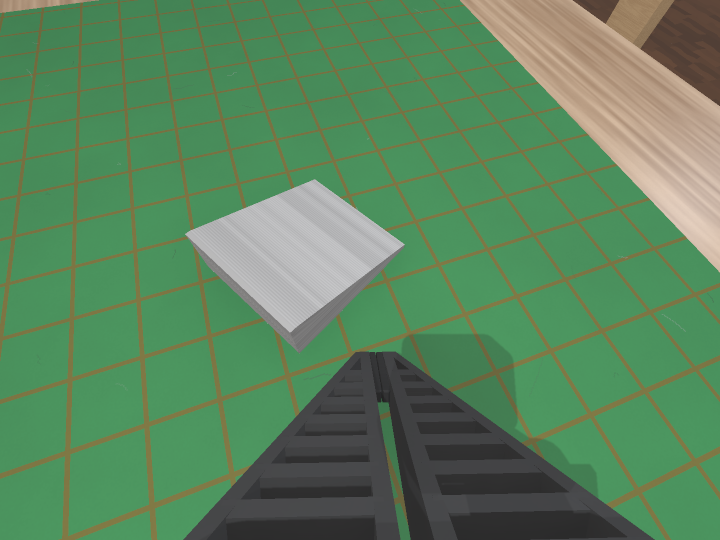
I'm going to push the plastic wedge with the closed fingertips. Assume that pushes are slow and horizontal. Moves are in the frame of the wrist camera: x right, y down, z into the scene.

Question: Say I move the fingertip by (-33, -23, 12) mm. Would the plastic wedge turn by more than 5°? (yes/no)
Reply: yes

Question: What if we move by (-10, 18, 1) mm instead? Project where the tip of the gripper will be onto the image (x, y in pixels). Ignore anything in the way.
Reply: (347, 404)
